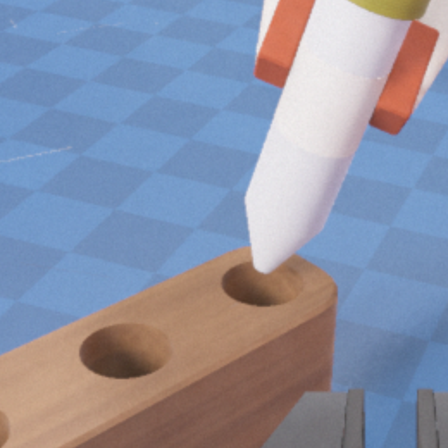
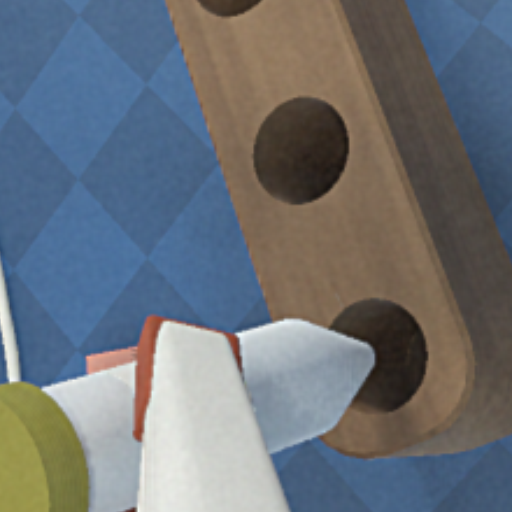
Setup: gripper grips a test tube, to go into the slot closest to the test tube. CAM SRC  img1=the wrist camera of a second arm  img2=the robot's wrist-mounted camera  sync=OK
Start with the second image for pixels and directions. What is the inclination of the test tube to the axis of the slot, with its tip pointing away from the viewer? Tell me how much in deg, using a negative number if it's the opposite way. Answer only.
-10

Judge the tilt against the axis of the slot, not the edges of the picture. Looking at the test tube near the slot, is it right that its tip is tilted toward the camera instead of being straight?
Yes

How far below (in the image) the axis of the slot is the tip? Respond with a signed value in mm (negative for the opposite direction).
0.2

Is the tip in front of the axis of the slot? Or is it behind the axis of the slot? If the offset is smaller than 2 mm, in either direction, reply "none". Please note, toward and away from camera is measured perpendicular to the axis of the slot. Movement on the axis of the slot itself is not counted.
none

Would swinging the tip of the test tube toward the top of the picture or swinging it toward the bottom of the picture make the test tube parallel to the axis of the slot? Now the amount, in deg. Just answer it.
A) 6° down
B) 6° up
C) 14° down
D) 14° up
C

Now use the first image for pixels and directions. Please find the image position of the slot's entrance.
(262, 282)

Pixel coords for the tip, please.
(263, 266)

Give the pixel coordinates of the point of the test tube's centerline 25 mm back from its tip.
(300, 171)

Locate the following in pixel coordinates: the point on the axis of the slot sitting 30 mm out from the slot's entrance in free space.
(264, 156)

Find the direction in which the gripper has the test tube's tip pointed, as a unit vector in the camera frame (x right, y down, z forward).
[-0.37, 0.70, 0.61]

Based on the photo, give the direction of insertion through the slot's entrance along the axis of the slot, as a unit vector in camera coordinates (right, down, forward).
[-0.09, 0.79, 0.61]

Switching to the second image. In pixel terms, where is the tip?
(363, 356)

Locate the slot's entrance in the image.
(373, 356)

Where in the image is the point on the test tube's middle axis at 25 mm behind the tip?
(254, 392)

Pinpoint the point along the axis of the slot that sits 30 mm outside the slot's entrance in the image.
(274, 348)

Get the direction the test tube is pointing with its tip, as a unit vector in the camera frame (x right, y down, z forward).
[0.70, -0.13, 0.70]

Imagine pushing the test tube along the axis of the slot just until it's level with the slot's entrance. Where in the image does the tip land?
(375, 357)

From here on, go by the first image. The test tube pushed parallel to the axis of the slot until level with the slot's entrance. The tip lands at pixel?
(263, 281)

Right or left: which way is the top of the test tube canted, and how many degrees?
Right, 16 degrees

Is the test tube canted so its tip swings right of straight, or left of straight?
Left
